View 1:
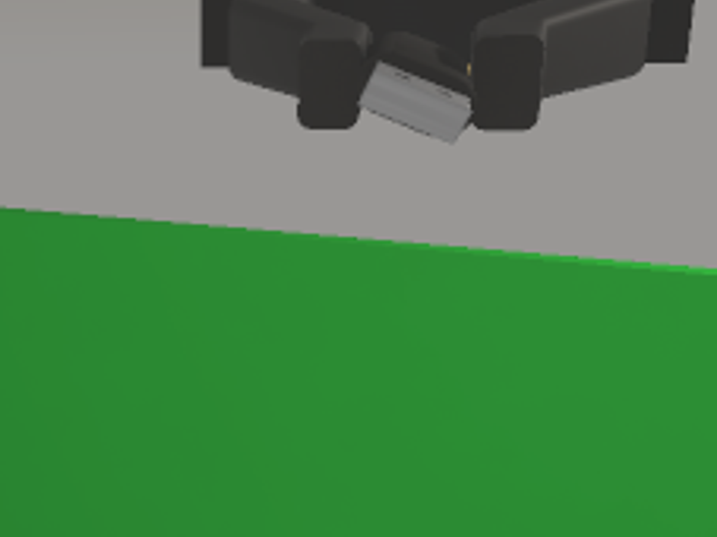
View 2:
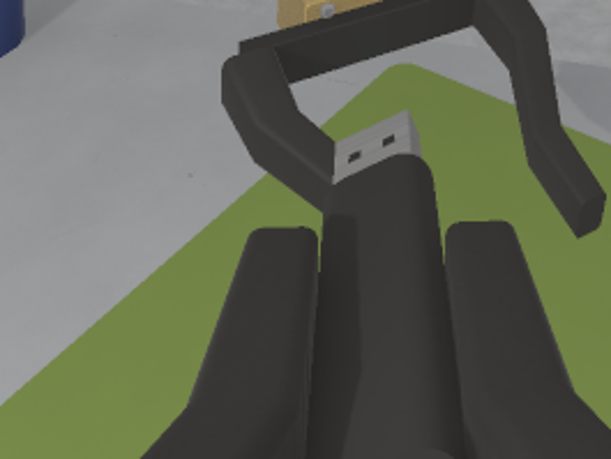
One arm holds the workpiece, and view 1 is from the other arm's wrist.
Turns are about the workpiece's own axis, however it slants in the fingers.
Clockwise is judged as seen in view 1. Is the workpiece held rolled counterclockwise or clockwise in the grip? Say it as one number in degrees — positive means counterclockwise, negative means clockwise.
-24
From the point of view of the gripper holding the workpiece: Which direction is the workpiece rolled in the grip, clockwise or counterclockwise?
Counterclockwise
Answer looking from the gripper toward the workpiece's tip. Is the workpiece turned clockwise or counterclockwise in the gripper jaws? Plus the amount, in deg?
Counterclockwise, 24°
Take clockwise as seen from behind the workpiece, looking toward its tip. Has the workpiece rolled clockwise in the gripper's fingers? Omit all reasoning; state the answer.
No
